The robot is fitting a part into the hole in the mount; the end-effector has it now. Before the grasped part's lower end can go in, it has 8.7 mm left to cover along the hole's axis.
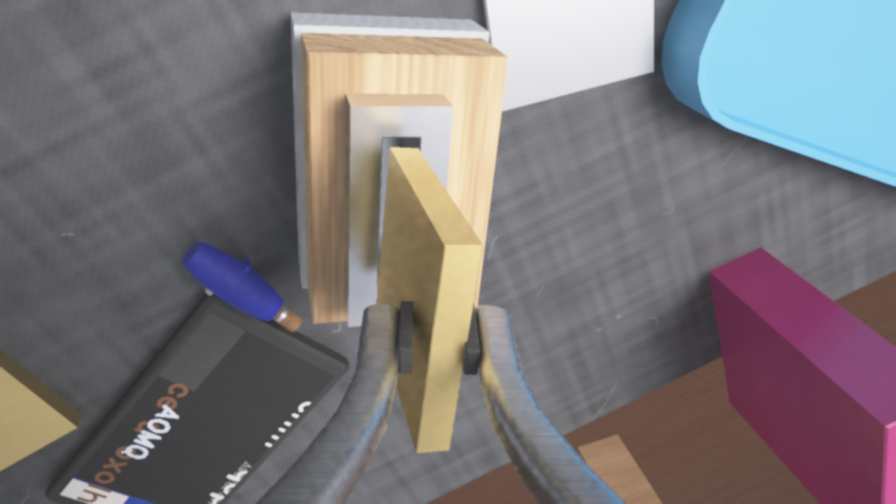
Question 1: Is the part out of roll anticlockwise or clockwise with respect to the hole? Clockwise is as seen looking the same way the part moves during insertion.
Clockwise

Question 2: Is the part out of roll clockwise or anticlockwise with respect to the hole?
Clockwise

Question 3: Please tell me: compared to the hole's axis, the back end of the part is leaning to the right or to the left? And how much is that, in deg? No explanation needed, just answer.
1 deg right

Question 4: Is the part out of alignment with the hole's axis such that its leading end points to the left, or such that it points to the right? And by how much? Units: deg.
1 deg left

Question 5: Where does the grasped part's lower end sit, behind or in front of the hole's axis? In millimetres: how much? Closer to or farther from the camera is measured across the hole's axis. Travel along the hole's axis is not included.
2.6 mm in front

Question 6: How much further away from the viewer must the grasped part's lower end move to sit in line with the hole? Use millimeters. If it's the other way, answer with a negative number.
+2.6

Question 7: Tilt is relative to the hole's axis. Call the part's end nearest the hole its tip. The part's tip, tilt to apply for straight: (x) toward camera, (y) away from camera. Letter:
x

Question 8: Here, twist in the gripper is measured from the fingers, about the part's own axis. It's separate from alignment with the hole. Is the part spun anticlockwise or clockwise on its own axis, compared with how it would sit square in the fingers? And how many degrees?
4 deg clockwise
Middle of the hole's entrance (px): [397, 224]
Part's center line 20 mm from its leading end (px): [413, 279]
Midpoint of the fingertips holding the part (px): [436, 312]
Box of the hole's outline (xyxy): [377, 138, 420, 301]
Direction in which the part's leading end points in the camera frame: [-0.25, -0.45, 0.86]
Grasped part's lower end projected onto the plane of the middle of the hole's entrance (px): [388, 217]
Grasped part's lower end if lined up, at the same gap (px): [404, 242]
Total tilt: 2 deg
